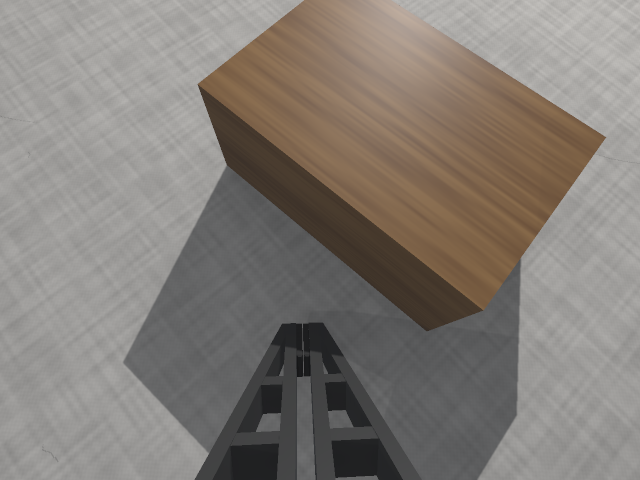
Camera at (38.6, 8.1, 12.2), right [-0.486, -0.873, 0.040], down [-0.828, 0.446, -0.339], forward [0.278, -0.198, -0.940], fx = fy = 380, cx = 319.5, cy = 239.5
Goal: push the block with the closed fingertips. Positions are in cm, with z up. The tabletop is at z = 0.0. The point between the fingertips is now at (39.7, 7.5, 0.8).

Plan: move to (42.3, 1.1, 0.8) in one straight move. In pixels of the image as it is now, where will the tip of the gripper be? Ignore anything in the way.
(432, 173)

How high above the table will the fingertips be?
0.8 cm

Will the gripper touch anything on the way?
Yes.
